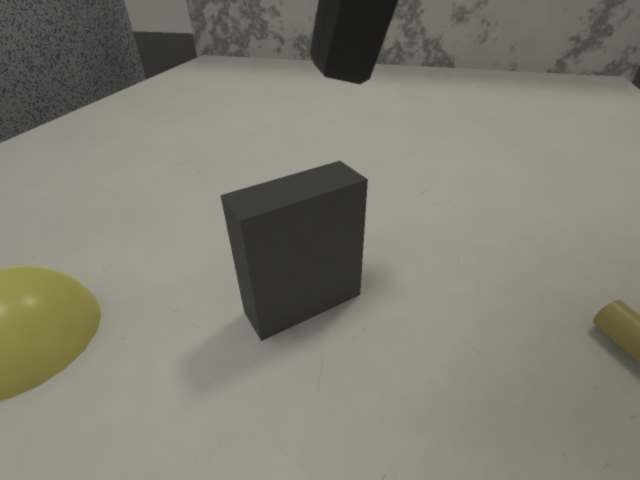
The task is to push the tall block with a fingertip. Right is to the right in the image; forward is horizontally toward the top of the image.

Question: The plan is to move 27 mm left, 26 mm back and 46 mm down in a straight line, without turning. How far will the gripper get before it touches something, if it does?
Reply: All the way
